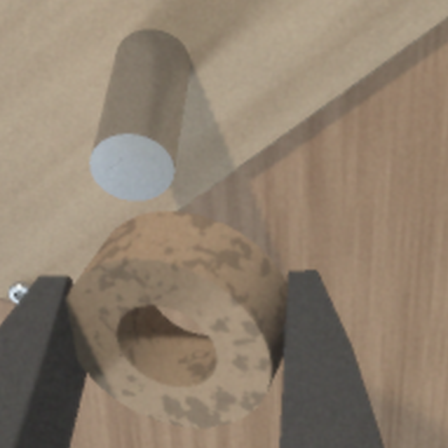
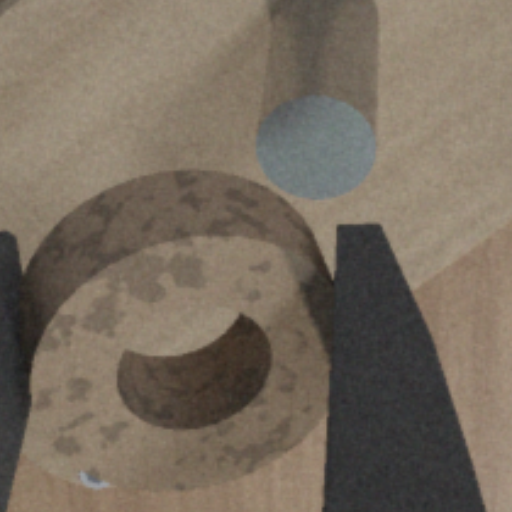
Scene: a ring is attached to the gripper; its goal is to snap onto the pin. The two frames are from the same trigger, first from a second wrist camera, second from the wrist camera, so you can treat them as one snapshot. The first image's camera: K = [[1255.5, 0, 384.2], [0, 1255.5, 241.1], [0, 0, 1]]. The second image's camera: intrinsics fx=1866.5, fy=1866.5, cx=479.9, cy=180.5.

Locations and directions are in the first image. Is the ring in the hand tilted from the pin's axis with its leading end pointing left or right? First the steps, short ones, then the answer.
Leading end at [196, 296]
10 mm back along its center line: [163, 352]
If it were straight, that would be at [189, 358]
The difference has a component of 26.1 px left
At about 9.23 px/mm, that's 26.1 / 9.23 = 2.8 mm
Its back end leans asin(2.8 / 10) = 16° that way, so its leading end points right
=> right

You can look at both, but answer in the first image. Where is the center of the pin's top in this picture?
[132, 168]

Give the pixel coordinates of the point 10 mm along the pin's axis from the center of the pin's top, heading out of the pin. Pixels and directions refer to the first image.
[122, 216]

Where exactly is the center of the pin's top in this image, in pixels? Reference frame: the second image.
[316, 148]

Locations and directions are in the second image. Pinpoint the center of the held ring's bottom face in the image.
[173, 297]

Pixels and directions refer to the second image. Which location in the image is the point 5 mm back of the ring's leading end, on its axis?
[184, 335]

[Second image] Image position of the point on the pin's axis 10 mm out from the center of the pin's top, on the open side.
[311, 206]

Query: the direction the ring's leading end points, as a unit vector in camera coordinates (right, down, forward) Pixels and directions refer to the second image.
[-0.31, -0.54, 0.78]

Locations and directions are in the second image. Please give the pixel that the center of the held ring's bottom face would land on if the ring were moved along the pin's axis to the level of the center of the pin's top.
[201, 145]

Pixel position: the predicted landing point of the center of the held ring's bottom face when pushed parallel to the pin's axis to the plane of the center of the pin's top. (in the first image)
[211, 170]

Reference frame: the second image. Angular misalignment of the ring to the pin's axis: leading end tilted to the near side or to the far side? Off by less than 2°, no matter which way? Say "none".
none
